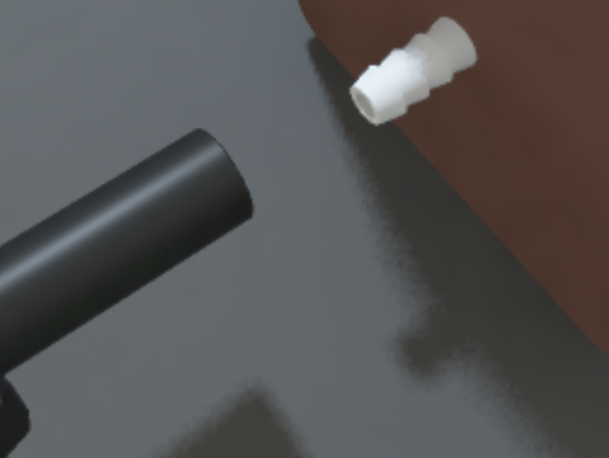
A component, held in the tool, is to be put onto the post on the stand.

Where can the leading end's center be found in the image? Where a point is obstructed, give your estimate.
[224, 172]
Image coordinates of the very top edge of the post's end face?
[352, 86]
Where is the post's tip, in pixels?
[365, 105]
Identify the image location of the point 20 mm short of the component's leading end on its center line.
[91, 254]
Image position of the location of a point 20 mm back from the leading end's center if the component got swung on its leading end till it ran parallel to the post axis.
[95, 262]
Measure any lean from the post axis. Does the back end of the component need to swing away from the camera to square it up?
Yes
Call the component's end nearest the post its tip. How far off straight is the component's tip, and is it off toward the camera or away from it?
3°, away from the camera
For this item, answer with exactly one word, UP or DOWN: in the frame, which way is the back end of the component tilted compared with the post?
UP
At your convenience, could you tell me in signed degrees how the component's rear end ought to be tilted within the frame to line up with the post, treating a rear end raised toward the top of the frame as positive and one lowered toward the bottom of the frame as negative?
-3°
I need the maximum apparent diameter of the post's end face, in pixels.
46 px
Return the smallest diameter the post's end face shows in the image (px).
15 px
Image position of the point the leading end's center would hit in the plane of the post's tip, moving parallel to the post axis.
[348, 86]
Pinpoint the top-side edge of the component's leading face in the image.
[196, 128]
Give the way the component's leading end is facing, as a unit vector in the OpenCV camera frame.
[0.82, -0.50, 0.30]
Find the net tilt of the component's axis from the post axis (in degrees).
4 deg
